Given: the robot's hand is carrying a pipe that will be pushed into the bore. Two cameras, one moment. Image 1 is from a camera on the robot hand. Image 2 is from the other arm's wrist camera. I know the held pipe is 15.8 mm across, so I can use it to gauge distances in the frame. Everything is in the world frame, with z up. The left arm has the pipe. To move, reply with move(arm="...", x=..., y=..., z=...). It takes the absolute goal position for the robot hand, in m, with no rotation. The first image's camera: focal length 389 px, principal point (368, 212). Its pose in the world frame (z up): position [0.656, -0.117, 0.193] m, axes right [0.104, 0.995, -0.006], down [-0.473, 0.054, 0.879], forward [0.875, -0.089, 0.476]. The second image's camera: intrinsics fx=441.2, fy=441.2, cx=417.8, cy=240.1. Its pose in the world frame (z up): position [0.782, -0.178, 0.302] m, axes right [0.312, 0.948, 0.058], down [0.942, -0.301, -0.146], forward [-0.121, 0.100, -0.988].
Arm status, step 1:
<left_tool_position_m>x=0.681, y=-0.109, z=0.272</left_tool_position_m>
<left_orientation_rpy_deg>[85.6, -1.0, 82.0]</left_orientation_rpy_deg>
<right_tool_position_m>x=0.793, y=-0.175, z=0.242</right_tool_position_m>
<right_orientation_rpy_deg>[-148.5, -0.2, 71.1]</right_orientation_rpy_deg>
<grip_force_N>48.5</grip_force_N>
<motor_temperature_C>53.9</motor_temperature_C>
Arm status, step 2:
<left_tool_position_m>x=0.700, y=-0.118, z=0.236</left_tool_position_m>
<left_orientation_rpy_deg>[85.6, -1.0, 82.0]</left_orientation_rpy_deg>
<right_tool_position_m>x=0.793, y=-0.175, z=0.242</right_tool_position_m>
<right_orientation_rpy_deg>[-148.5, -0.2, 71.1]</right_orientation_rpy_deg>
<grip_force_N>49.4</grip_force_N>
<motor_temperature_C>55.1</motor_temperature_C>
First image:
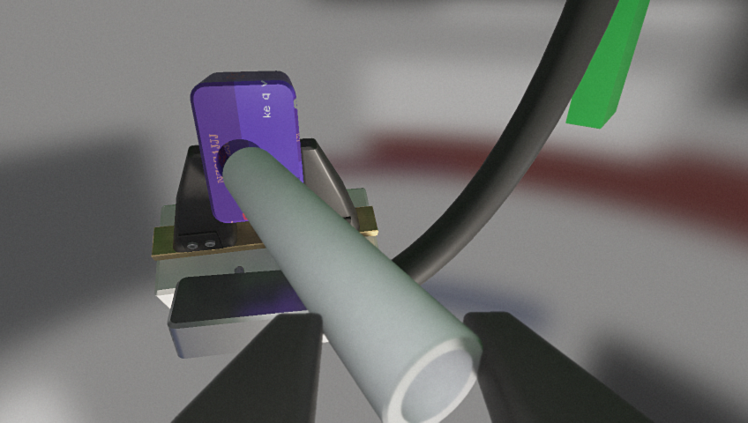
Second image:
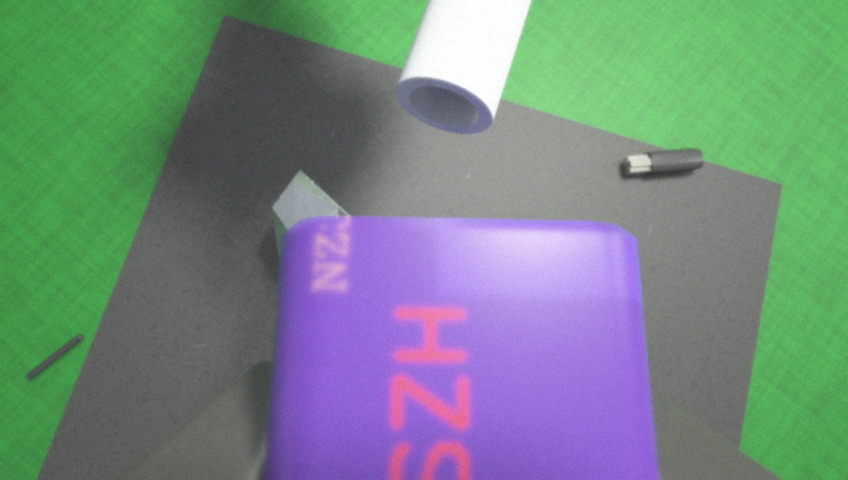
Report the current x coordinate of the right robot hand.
0.793 m

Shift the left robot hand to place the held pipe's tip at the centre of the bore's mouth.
move(arm="left", x=0.722, y=-0.130, z=0.242)
